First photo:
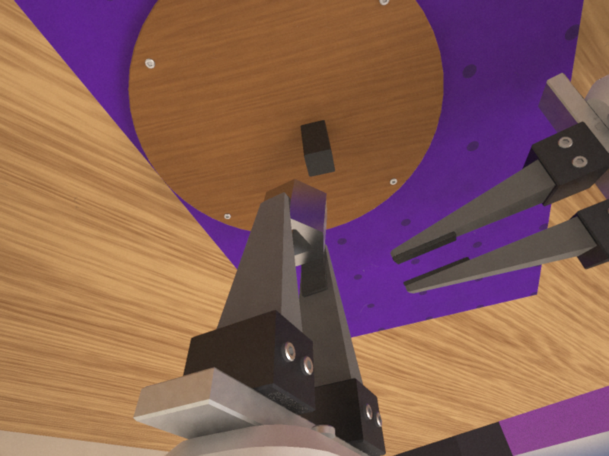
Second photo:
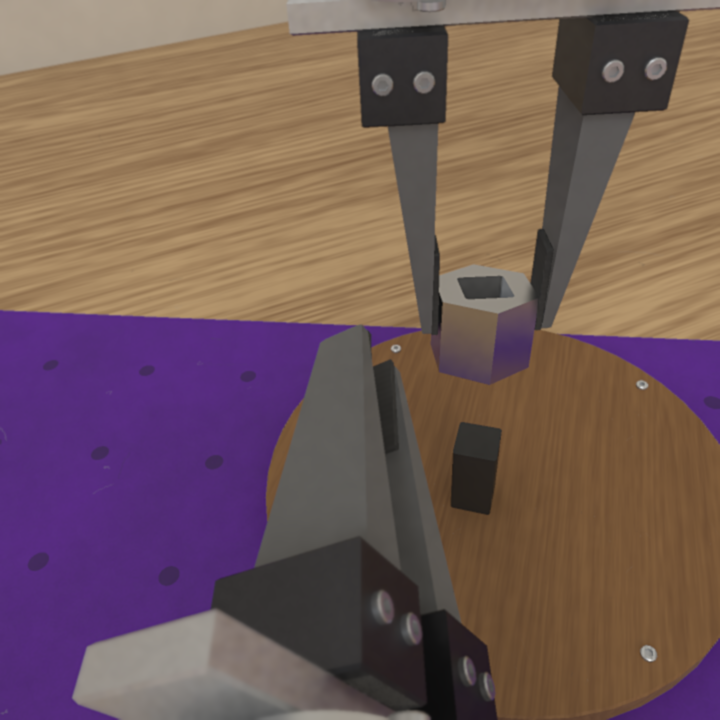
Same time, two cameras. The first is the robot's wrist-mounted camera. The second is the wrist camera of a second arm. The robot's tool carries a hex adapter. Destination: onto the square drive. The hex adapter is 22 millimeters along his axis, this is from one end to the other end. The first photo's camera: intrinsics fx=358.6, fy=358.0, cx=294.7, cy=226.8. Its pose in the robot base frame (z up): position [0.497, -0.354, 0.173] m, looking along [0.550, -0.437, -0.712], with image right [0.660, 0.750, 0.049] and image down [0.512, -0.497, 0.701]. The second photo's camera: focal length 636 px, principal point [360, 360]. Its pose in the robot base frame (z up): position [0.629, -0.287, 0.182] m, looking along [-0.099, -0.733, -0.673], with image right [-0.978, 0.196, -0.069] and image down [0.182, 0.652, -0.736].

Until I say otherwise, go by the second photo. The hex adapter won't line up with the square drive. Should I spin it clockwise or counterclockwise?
Spin it 20.9° clockwise.

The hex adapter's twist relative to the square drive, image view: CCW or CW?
CCW

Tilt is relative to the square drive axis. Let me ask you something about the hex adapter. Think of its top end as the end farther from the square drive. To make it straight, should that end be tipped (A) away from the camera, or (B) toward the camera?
B

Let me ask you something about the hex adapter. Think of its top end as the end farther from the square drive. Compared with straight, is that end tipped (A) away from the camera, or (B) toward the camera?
A

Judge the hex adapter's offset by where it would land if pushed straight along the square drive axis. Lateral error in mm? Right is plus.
-1.8 mm

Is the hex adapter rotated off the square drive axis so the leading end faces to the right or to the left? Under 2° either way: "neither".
neither

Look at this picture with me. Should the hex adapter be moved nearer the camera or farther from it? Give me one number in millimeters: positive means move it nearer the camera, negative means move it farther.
+12.9 mm
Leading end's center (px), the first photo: [297, 205]
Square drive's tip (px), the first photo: [319, 163]
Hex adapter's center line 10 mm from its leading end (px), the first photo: [294, 221]
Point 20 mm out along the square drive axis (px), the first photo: [324, 190]
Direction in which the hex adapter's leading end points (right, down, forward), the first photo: [0.12, -0.72, 0.68]
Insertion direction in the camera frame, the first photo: [-0.05, -0.70, 0.71]
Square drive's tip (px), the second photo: [477, 440]
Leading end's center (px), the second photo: [478, 356]
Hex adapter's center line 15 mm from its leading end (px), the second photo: [482, 310]
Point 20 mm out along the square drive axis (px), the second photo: [481, 393]
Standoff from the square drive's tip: 21.8 mm
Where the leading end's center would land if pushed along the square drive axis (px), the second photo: [474, 408]
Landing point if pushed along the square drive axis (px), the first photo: [294, 174]

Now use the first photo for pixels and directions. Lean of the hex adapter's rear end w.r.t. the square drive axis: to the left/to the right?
Left
